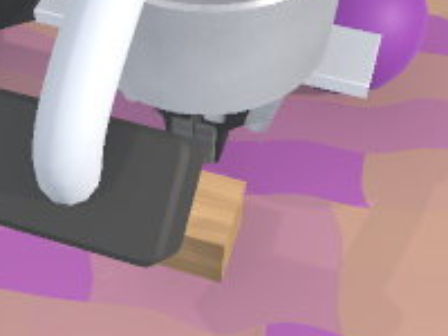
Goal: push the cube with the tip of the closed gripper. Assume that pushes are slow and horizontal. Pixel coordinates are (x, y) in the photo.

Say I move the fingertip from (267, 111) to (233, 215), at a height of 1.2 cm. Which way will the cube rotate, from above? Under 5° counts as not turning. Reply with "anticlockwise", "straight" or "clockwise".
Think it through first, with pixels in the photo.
In the photo, it goes mostly down.
The center of mass is at (196, 223).
The push's line passes right of the center of mass.
Pushing down, right of the center of mass, turns it clockwise.
Answer: clockwise
